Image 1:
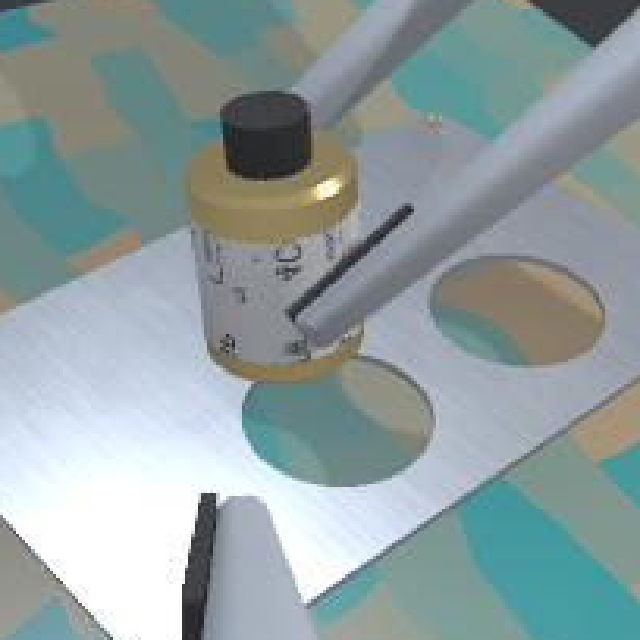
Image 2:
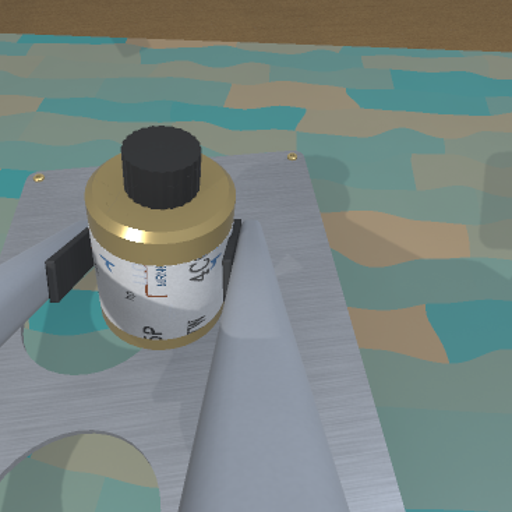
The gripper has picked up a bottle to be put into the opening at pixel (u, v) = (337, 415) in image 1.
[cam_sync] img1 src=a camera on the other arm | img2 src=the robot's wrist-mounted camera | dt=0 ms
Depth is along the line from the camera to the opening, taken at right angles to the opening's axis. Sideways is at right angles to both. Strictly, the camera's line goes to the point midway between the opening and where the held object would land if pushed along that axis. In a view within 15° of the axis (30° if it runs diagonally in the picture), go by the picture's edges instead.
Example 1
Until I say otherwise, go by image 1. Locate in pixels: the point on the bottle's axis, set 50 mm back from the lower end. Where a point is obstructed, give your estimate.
(269, 160)
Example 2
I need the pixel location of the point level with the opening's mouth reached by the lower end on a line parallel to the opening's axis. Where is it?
(285, 359)
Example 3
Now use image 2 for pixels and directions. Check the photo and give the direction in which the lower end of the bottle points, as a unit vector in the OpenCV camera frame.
[-0.15, 0.74, 0.66]
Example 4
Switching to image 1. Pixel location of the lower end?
(285, 342)
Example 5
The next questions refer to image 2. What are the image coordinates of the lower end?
(164, 300)
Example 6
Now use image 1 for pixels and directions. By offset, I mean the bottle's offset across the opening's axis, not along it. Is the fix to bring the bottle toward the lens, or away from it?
Toward the lens, 19.7 mm.
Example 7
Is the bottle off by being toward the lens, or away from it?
Away from the lens, 19.7 mm.
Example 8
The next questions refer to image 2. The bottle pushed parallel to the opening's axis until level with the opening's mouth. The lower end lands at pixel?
(166, 310)
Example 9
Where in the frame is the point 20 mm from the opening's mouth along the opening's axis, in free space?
(79, 272)
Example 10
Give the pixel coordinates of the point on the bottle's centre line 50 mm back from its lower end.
(162, 185)
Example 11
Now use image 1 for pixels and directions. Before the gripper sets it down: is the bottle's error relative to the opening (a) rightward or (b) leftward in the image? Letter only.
b
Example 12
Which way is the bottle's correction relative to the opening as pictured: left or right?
Right
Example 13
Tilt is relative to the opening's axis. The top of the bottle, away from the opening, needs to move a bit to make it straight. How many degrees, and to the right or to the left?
5° to the right
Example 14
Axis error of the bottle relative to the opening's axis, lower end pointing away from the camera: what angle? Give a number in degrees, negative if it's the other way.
-6
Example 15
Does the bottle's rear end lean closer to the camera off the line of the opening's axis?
no
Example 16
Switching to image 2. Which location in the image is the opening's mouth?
(95, 310)
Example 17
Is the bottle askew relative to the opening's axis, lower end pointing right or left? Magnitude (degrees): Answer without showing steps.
left, 7 deg
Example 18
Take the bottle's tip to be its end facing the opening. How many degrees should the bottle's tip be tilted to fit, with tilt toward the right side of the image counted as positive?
7°
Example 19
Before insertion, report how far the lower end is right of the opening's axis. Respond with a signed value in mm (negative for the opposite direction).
21.5
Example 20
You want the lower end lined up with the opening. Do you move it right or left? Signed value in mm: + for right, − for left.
-21.5
